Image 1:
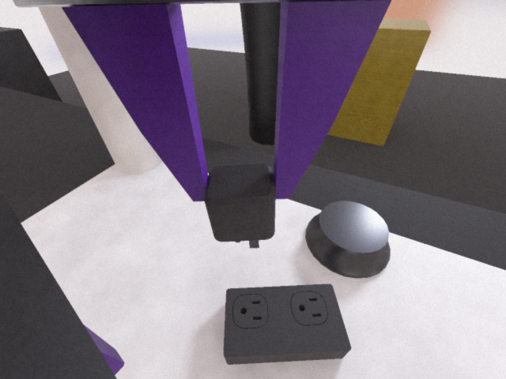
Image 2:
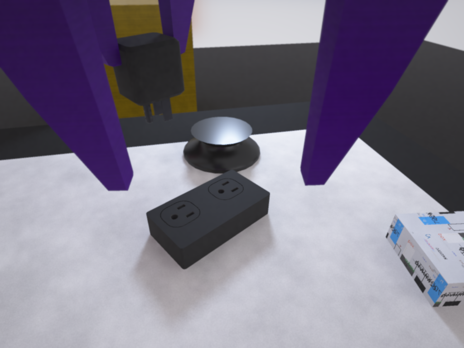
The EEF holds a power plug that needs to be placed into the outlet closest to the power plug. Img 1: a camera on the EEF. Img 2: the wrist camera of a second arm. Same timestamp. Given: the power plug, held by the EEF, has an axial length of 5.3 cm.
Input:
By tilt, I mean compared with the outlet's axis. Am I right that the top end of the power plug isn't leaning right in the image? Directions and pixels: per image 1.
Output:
Yes
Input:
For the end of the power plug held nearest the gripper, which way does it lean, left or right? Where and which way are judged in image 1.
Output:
left
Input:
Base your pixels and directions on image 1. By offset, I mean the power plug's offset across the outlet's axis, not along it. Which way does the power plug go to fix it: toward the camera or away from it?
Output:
Toward the camera, 15.9 mm.
